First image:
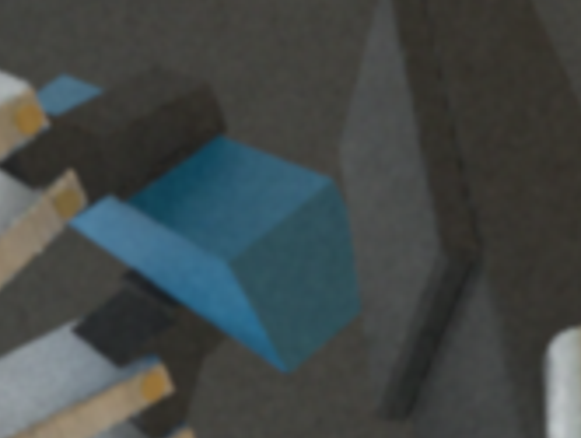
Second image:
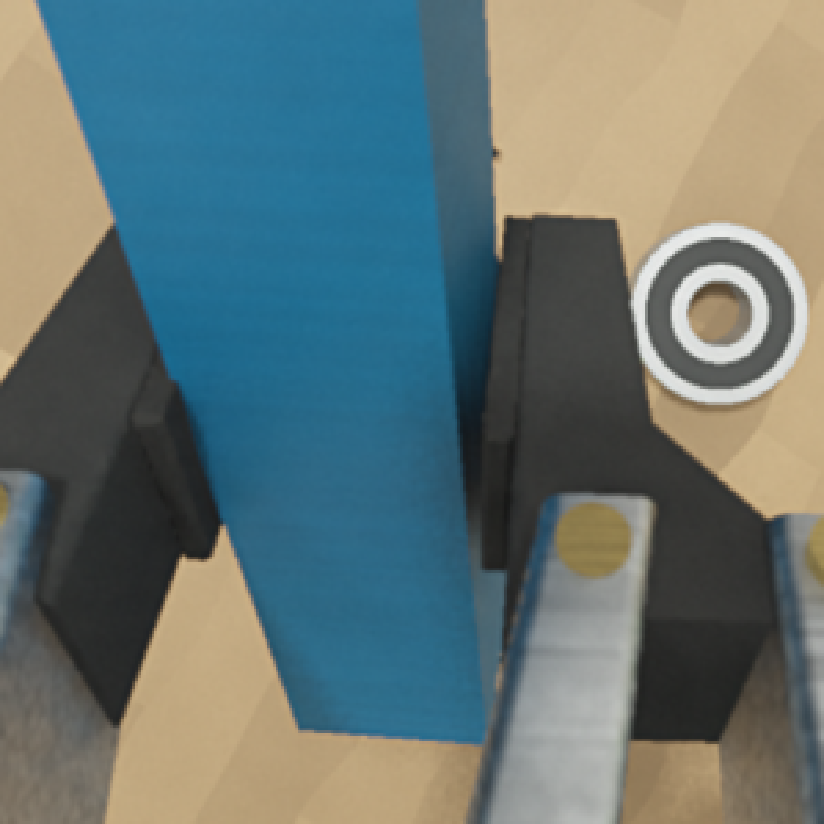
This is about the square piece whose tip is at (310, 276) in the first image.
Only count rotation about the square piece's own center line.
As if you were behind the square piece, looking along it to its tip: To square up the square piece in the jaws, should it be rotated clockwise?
no

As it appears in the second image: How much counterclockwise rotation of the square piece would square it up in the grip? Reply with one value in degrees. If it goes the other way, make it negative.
4

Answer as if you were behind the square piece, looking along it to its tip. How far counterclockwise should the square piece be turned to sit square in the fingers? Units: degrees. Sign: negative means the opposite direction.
4
